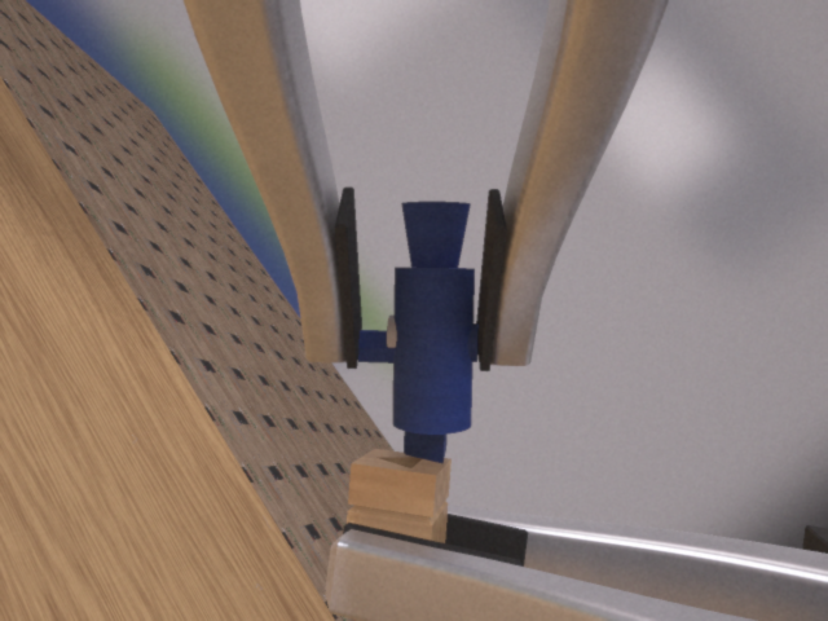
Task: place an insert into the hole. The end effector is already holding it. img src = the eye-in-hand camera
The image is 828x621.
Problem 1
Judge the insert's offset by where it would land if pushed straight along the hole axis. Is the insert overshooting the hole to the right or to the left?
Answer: right

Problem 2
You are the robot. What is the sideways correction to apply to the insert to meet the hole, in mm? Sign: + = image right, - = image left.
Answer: -5.5 mm

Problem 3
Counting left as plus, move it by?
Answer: 5.5 mm

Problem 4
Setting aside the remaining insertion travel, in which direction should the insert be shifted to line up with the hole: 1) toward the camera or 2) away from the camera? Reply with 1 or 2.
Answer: 1

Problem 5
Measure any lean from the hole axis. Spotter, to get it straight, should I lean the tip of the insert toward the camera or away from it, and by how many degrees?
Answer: Toward the camera, 5°

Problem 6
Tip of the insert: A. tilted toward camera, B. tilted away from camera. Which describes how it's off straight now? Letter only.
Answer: B

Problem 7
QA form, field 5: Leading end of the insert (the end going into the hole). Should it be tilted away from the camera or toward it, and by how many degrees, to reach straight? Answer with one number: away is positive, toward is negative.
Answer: -5°

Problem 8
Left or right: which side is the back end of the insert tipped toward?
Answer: Left

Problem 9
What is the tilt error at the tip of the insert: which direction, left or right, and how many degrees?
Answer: Right, 3°

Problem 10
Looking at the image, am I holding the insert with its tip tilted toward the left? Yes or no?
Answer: No
